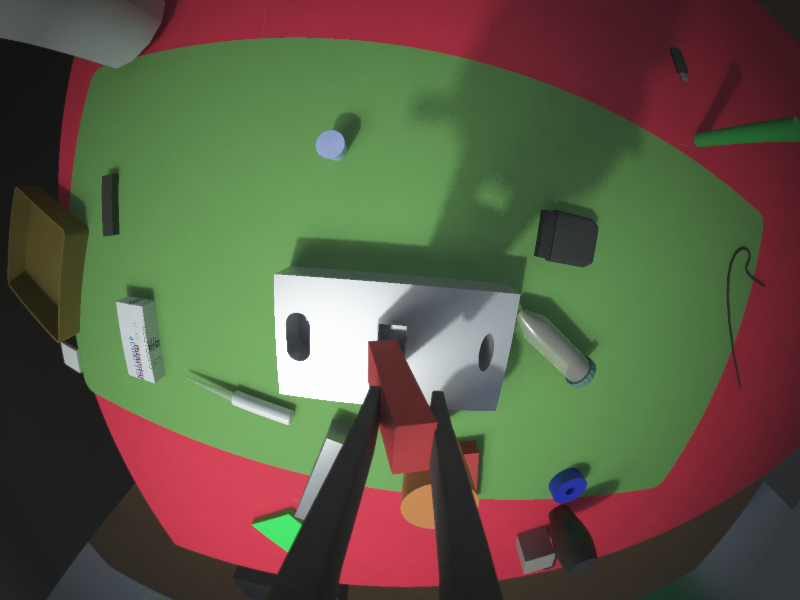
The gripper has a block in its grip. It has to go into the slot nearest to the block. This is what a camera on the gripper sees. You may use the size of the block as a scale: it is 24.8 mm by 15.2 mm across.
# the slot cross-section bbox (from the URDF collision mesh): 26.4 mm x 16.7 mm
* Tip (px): (381, 360)
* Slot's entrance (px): (391, 346)
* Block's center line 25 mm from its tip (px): (390, 384)
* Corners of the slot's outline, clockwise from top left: (378, 323), (408, 326), (404, 368), (376, 365)
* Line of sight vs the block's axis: 30°
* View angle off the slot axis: 23°
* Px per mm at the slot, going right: 1.7
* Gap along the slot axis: 10.5 mm
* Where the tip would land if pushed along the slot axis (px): (382, 353)
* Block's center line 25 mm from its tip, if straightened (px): (378, 383)

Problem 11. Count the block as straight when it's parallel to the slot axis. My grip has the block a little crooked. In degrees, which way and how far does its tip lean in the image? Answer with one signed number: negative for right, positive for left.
13°

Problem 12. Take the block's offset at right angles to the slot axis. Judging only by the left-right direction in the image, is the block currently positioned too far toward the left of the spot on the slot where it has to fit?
Yes

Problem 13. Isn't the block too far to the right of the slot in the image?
No

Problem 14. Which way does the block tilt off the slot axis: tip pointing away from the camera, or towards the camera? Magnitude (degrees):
1° towards

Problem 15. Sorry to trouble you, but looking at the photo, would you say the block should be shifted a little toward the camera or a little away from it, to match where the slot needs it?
toward

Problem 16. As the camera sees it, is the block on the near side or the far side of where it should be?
the far side
